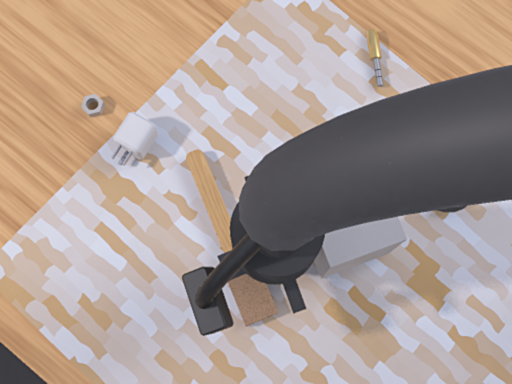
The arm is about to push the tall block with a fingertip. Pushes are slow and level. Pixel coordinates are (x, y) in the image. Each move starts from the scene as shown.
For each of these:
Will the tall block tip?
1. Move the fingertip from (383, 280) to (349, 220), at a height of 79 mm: Yes.
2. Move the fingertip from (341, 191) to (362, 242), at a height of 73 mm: Yes.
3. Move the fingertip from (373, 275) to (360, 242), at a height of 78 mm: Yes.
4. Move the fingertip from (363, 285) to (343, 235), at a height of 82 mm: Yes.
